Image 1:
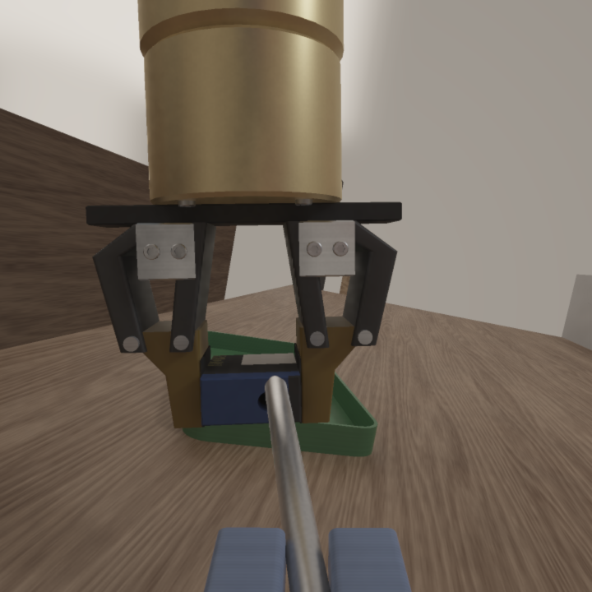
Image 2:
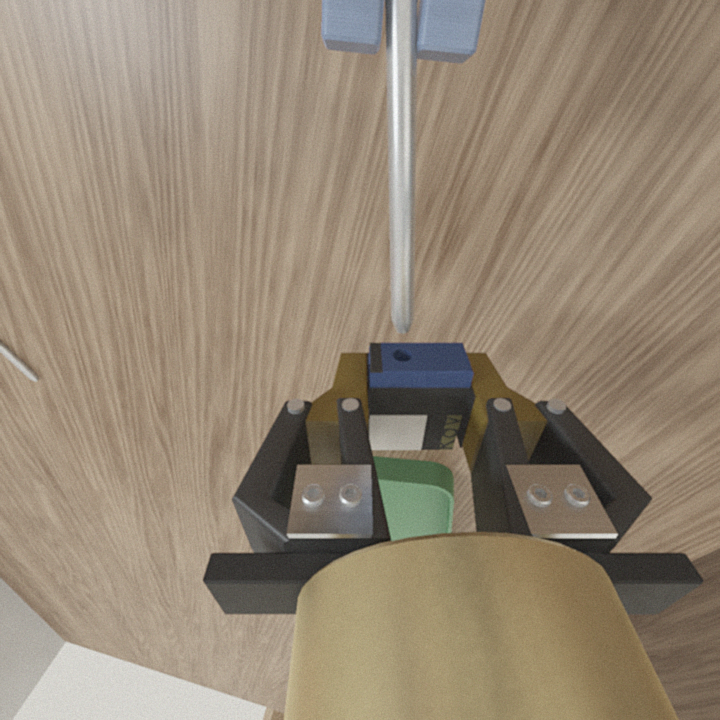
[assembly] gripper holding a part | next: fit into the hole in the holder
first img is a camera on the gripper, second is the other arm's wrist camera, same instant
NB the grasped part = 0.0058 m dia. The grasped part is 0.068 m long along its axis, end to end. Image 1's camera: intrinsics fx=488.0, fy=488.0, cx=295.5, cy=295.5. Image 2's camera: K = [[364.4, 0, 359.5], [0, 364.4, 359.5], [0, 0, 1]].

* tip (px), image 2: (402, 331)
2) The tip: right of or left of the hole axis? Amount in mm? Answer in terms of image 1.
right, 1.8 mm
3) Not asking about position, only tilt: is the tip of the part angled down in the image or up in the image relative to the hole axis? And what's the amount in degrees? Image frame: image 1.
up, 13.8°
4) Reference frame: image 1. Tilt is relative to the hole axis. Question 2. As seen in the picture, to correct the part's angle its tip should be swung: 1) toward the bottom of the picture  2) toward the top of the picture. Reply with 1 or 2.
1
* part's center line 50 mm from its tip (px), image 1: (297, 515)
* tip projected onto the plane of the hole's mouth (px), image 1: (273, 368)
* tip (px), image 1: (274, 381)
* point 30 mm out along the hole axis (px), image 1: (268, 436)
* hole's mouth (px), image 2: (402, 355)
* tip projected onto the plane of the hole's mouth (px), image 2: (398, 377)
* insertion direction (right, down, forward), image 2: [0.00, 0.76, 0.65]
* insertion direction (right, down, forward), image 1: [-0.06, -0.06, 1.00]
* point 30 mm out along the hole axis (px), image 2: (411, 264)
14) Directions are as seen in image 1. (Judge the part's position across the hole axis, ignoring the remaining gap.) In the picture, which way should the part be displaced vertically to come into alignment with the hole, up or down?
Down
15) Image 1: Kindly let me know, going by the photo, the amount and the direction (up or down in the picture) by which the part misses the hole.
Up, 10.3 mm
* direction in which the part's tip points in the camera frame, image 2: [0.06, 0.89, 0.45]
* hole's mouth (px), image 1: (267, 401)
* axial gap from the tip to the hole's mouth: 16.6 mm
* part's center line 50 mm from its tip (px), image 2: (401, 94)
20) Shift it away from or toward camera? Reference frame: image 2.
Away
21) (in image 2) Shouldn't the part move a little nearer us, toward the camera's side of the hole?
No
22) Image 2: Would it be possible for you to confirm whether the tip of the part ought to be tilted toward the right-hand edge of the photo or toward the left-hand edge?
It ought to be tilted toward the left-hand edge.
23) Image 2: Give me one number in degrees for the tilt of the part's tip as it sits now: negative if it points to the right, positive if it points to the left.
-5.2°
